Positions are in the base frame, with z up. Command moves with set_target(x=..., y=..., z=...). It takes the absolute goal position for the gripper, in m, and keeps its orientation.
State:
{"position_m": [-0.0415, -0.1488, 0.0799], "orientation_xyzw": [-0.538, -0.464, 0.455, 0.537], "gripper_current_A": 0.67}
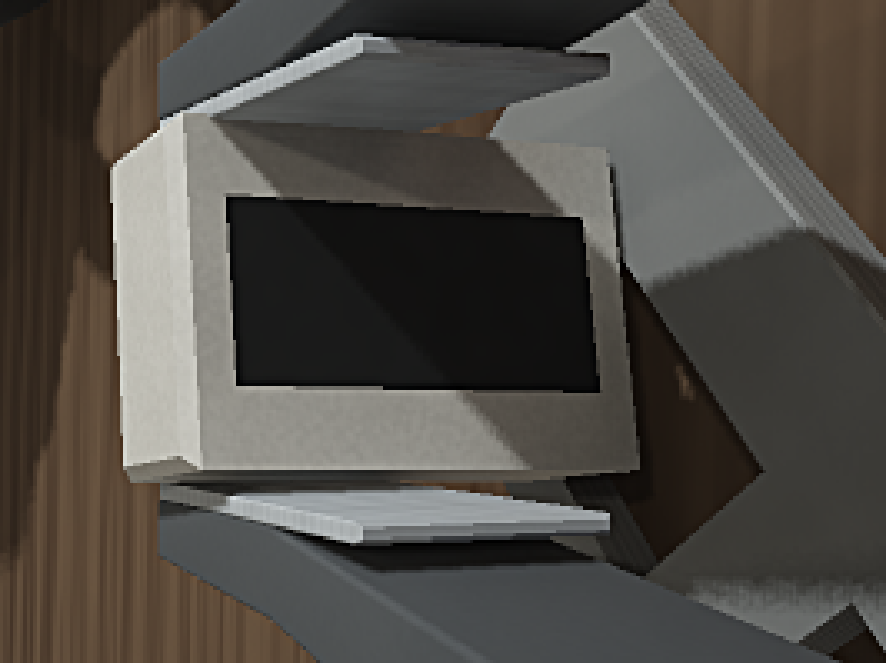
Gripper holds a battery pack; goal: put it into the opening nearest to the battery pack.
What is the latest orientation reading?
[-0.538, -0.464, 0.455, 0.537]
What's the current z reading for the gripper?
0.0799 m
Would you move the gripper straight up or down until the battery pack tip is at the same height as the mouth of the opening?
set_target(x=-0.0415, y=-0.1488, z=0.0795)
